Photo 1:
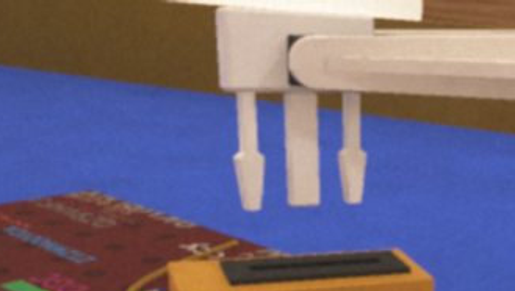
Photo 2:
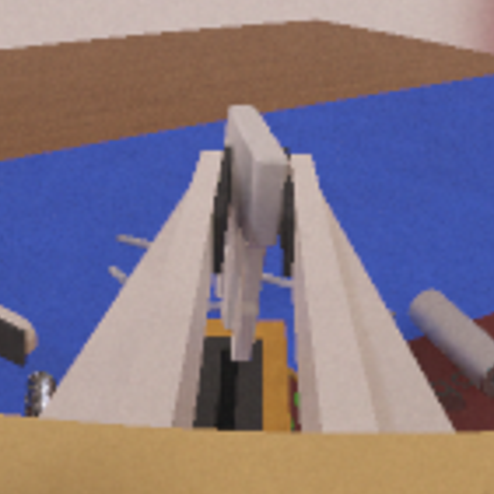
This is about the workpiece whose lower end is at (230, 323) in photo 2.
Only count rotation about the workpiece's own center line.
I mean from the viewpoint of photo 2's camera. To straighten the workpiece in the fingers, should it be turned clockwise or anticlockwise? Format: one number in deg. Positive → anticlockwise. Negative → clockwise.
-10
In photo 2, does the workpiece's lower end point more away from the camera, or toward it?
Away
